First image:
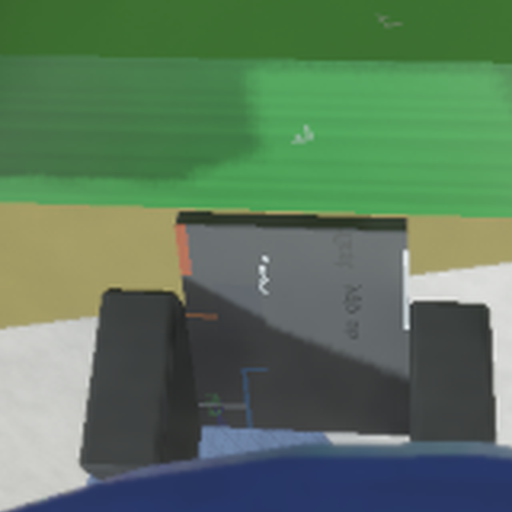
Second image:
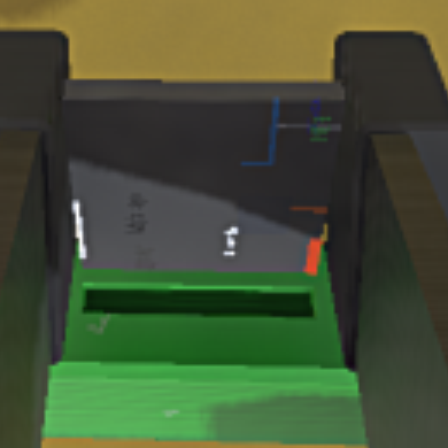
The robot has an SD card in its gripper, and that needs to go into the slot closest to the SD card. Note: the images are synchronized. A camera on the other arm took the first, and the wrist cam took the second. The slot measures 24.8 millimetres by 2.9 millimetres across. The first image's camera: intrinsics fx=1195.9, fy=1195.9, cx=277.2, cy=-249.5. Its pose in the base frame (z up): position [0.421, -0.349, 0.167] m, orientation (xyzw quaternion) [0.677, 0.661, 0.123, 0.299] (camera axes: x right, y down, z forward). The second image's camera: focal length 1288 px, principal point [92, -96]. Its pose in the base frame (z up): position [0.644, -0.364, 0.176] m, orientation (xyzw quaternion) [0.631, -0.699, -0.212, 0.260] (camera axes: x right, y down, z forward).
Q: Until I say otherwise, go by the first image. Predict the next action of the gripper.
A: It's lined up and straight, so push it straight in.
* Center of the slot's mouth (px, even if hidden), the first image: [285, 155]
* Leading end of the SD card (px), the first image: [290, 220]
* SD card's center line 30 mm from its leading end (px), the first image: [304, 412]
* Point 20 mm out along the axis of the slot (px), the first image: [296, 295]
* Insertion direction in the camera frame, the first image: [-0.06, -0.90, -0.43]
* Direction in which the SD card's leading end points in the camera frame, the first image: [-0.06, -0.90, -0.43]
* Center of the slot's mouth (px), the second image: [197, 300]
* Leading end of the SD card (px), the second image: [198, 262]
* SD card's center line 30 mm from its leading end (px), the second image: [201, 102]
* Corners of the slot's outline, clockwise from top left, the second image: [84, 285], [311, 290], [313, 315], [83, 311]
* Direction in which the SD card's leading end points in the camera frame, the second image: [0.05, 0.67, 0.74]
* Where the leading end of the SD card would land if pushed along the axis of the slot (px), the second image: [197, 300]
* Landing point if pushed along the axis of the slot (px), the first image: [285, 155]
